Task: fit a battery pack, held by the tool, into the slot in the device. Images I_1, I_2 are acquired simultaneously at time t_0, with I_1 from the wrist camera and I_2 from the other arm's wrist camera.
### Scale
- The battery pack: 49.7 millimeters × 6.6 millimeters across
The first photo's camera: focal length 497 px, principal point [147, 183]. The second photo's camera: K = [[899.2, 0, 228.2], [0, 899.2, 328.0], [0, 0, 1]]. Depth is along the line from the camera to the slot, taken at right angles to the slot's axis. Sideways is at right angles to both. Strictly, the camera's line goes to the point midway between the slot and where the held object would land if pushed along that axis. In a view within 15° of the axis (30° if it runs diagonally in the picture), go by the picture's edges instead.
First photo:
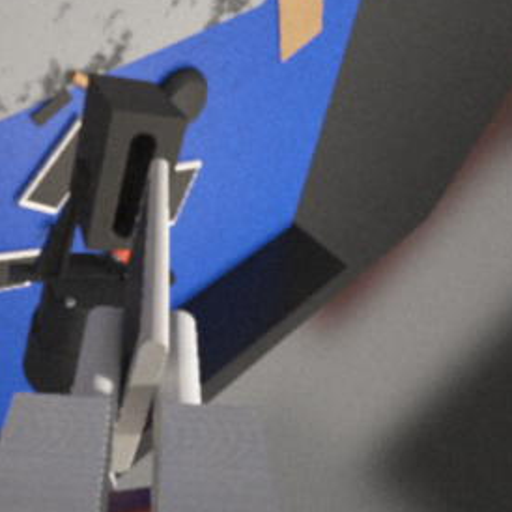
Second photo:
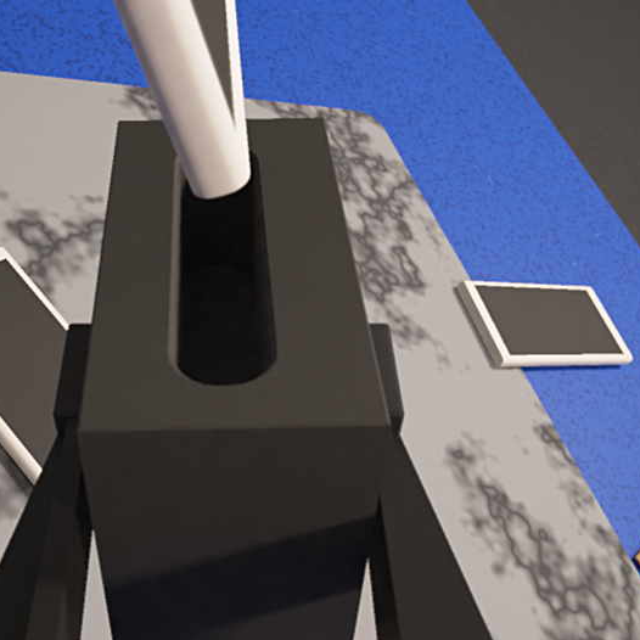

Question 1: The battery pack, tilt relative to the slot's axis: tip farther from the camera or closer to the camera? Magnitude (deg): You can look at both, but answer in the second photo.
3° farther
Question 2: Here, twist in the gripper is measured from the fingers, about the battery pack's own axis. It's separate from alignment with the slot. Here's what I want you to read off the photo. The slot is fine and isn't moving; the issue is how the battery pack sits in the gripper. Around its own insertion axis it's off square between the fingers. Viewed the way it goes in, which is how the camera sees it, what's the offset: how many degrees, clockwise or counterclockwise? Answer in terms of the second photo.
10 degrees clockwise
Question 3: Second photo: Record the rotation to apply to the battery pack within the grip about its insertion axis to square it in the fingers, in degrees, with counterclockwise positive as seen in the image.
+10°
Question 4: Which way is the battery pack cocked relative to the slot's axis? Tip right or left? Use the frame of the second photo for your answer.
Right
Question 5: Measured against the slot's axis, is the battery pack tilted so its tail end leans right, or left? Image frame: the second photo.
Left
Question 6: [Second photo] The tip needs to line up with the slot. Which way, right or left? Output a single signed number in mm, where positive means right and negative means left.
0.2
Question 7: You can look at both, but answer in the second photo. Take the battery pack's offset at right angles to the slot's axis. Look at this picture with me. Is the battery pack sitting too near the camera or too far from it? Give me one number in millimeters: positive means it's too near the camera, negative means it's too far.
-2.2 mm
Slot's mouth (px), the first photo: [132, 188]
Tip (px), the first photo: [147, 210]
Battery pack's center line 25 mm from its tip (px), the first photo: [145, 244]
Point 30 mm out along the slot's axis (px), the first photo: [150, 222]
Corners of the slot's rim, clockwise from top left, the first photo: [132, 132], [158, 135], [133, 238], [109, 238]
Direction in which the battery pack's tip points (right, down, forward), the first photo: [0.03, -0.46, 0.89]
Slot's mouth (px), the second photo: [219, 244]
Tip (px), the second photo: [215, 79]
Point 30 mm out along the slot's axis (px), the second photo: [217, 42]
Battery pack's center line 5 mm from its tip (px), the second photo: [203, 44]
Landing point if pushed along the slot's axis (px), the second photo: [217, 235]
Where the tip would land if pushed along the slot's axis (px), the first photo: [133, 184]
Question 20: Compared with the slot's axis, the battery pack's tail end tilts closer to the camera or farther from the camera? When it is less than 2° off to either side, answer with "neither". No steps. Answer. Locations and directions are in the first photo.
Closer
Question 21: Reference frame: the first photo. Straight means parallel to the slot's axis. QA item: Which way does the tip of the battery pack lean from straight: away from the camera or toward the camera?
The tip leans 8° away from the camera.
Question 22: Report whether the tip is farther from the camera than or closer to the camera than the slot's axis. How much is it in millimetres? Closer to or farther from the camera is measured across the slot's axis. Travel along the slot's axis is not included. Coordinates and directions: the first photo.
1.9 mm closer
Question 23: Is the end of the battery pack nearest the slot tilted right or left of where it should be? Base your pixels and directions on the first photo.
right
